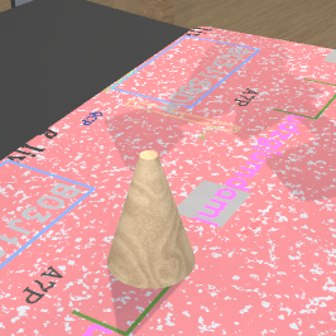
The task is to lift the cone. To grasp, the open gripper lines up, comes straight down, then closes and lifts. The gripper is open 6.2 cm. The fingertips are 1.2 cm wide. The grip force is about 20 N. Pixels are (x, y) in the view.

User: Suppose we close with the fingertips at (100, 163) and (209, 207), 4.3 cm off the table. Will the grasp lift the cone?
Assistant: Yes
